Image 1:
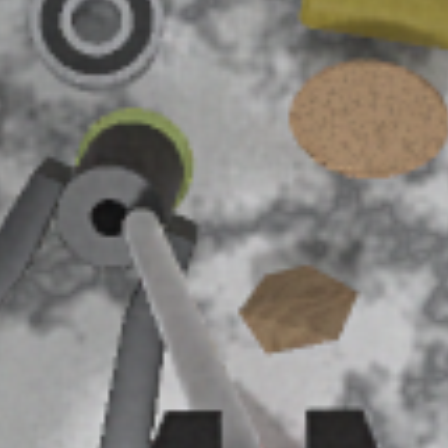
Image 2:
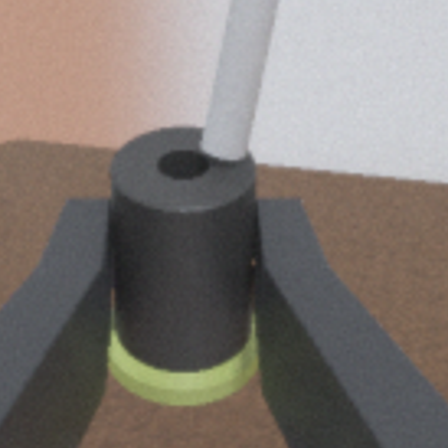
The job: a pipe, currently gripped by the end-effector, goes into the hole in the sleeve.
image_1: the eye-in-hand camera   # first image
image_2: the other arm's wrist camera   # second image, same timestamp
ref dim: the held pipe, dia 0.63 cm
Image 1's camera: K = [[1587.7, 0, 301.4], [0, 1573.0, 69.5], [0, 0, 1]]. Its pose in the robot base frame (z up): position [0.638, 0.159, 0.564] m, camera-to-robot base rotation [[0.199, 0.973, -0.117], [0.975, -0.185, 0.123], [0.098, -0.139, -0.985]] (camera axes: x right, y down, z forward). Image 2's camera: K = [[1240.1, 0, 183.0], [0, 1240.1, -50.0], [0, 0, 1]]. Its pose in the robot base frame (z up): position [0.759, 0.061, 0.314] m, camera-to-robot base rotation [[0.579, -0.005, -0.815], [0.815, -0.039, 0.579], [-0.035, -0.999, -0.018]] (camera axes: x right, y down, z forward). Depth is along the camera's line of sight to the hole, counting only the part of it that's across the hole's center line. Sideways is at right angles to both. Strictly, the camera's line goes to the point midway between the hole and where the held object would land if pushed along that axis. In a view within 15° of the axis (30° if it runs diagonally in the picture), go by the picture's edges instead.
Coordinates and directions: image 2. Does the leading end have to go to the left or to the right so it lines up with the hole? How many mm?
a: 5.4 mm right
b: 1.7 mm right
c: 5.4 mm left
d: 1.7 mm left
c
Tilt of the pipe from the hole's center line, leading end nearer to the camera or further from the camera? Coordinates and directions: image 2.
nearer
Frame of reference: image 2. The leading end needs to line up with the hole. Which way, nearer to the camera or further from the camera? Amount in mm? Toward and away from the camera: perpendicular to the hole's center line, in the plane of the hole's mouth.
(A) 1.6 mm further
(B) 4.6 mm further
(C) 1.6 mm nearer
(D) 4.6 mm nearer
C
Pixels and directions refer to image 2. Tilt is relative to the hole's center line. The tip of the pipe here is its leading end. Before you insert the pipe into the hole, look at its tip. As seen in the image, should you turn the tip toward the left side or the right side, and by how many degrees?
The right side, 10 degrees
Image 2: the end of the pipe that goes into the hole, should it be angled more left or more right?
right
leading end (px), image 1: (140, 226)
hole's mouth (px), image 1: (110, 218)
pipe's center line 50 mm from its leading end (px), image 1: (176, 312)
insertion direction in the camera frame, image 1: [0.04, -0.25, 0.97]
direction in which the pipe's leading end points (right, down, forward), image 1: [-0.20, -0.16, 0.97]
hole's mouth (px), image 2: (183, 164)
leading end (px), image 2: (223, 149)
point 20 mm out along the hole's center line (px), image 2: (183, 33)
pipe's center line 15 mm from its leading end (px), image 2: (245, 45)
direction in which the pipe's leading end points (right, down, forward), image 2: [-0.18, 0.95, 0.24]
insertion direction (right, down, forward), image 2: [0.00, 0.91, 0.42]
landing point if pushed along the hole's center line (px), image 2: (223, 158)
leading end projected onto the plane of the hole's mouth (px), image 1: (142, 223)
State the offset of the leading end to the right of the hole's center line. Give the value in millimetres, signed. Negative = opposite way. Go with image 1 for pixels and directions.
+5.5
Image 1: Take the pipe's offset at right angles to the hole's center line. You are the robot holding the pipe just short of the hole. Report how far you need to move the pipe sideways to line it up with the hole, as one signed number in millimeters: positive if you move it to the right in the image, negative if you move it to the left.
-5.5 mm
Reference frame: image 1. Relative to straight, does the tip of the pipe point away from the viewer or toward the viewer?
away
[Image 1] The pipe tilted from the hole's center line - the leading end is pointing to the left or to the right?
left
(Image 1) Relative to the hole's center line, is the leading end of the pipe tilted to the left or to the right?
left
